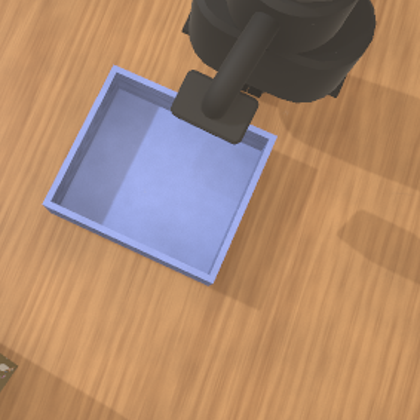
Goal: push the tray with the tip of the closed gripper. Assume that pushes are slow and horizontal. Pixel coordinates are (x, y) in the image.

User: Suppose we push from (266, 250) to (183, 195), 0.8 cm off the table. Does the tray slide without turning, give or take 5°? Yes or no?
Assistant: Yes
